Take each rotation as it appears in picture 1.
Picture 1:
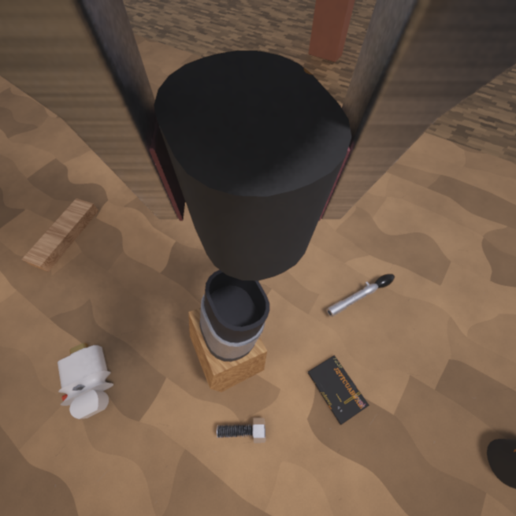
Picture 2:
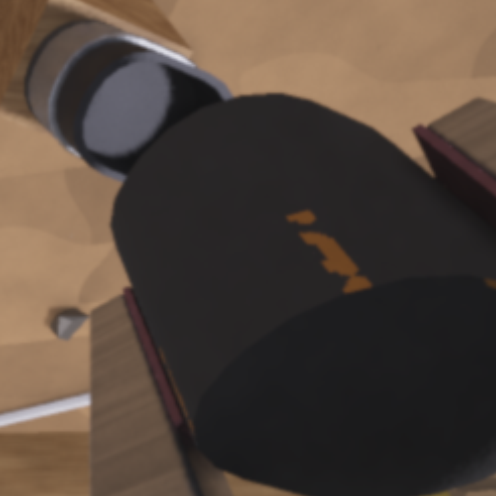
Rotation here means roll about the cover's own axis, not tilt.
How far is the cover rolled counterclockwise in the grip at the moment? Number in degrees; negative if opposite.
25.0
